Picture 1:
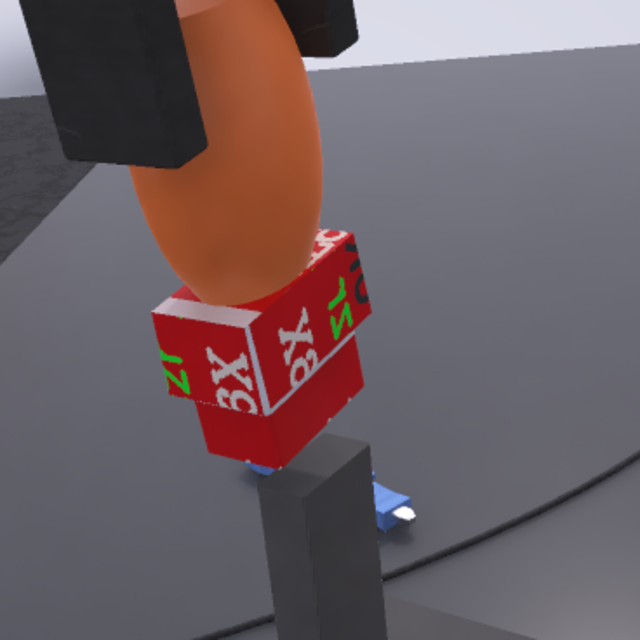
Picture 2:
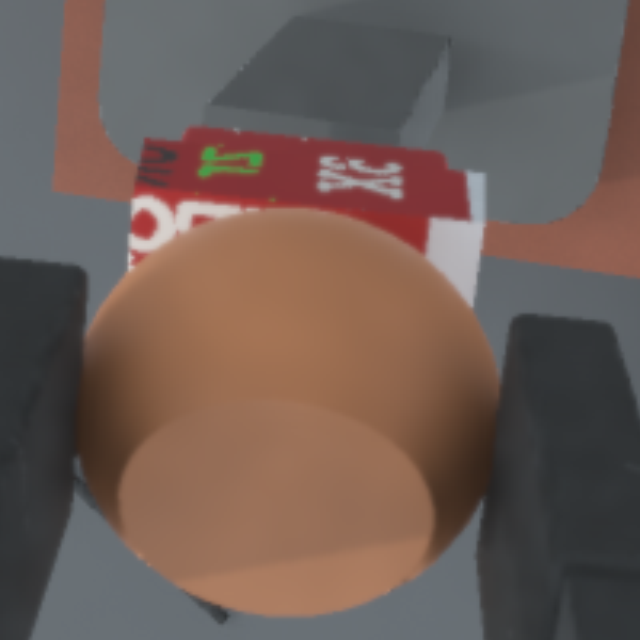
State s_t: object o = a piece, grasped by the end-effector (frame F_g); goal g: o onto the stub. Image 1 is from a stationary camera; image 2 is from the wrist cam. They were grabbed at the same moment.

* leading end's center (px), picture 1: [287, 418]
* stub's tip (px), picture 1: [314, 463]
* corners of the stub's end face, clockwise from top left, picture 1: [255, 485], [323, 432], [371, 442], [303, 497]
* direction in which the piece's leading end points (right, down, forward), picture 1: [0.21, 0.83, 0.53]
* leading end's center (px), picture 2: [307, 211]
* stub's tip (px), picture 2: [296, 163]
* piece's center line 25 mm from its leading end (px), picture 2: [299, 293]
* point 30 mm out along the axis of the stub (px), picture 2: [238, 245]
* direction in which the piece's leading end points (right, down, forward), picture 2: [0.08, -0.34, 0.94]
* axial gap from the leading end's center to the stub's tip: 9.5 mm
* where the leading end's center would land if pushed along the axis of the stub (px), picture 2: [323, 187]
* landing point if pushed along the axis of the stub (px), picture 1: [293, 469]

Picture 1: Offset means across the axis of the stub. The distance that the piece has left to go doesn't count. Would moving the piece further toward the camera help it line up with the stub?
No

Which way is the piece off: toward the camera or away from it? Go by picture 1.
Toward the camera, 1.1 mm.

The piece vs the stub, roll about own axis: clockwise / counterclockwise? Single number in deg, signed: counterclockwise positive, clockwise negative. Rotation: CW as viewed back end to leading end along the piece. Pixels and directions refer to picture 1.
0

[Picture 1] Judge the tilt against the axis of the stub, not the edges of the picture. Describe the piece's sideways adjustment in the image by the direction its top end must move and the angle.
Right, 5°

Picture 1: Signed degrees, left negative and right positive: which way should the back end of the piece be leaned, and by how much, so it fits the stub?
+5°

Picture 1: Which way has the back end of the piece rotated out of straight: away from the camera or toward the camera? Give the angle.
Toward the camera, 6°

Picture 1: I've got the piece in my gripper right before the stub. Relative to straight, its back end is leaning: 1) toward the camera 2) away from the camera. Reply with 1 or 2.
1

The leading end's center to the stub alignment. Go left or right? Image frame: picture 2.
left

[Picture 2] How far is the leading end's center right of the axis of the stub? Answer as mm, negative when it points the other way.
2.8
